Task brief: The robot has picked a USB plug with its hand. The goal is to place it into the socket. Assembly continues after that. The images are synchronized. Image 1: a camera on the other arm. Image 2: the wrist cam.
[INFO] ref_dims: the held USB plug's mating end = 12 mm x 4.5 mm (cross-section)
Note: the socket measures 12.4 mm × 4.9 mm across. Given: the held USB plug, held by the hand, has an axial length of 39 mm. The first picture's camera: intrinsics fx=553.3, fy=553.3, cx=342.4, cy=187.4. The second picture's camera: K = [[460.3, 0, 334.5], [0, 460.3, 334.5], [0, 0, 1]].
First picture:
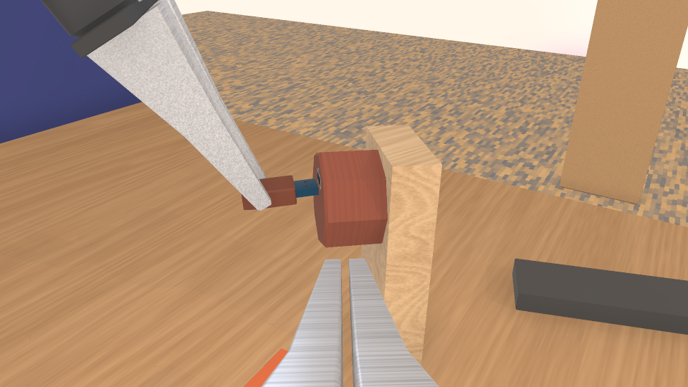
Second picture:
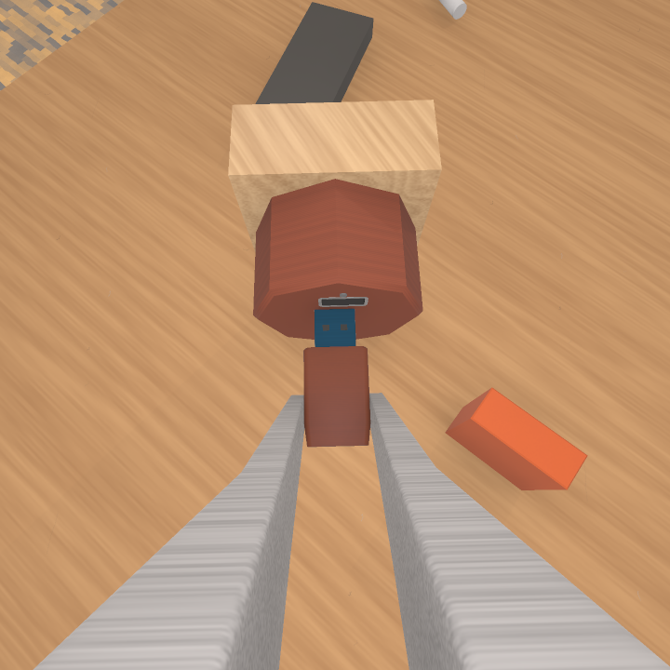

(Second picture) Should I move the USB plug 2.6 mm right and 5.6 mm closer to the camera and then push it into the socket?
Not yet. Tilt the USB plug's tail end 4.6° closer to the camera, pivoting on its tip. Then make that move, and guide it straight in.
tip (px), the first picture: [317, 186]
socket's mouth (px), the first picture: [318, 178]
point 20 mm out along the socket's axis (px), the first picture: [280, 180]
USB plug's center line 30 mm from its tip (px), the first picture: [260, 193]
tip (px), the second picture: [334, 311]
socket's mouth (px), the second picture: [343, 301]
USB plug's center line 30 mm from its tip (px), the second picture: [337, 412]
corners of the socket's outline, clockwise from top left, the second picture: [321, 299], [365, 297], [364, 304], [322, 305]
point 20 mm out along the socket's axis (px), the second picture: [345, 369]
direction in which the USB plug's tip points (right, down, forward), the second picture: [-0.02, -0.97, 0.25]
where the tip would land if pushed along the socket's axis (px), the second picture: [334, 309]
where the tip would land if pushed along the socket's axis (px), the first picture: [318, 186]
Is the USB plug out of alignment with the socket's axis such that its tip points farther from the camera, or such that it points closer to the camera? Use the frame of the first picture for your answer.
closer
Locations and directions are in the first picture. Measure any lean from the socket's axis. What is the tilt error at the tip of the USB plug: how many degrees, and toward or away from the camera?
2.0° toward the camera
